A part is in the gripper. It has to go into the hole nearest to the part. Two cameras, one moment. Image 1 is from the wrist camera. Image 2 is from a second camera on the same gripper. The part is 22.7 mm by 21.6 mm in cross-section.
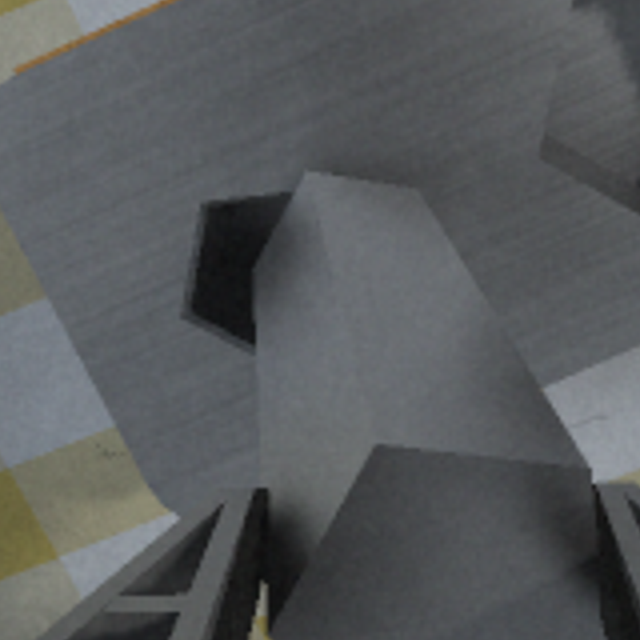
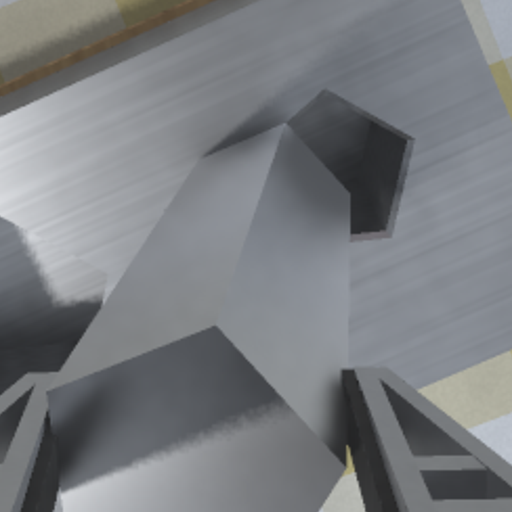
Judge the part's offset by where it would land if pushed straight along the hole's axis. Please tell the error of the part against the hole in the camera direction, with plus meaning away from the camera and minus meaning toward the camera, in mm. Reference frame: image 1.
-6.0 mm

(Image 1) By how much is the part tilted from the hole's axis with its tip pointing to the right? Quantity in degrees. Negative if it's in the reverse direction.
-8

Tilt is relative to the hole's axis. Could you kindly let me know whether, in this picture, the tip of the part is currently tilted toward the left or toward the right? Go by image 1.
The tip is tilted toward the left.

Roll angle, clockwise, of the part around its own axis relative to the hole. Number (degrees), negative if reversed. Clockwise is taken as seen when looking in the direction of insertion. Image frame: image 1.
18

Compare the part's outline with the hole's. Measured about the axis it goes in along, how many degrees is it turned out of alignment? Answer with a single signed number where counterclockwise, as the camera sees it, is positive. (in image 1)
-18 degrees
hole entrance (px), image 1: (273, 276)
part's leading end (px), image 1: (348, 253)
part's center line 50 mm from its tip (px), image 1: (401, 424)
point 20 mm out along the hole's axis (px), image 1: (252, 330)
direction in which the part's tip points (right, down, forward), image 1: [-0.17, -0.17, 0.97]
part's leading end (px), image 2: (269, 200)
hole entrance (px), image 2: (333, 174)
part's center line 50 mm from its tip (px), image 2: (227, 336)
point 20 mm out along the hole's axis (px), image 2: (352, 214)
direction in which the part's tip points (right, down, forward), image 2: [0.13, -0.12, 0.98]
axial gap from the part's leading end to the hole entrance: 1.7 mm
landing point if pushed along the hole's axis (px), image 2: (268, 197)
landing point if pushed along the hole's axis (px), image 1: (348, 249)

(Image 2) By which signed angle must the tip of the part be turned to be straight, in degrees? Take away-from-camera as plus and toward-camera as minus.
-3°

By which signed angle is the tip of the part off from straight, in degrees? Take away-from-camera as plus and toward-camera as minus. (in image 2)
+3°

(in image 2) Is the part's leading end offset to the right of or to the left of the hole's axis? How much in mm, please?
left, 10.2 mm

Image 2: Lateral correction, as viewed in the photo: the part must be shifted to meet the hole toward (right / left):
Right
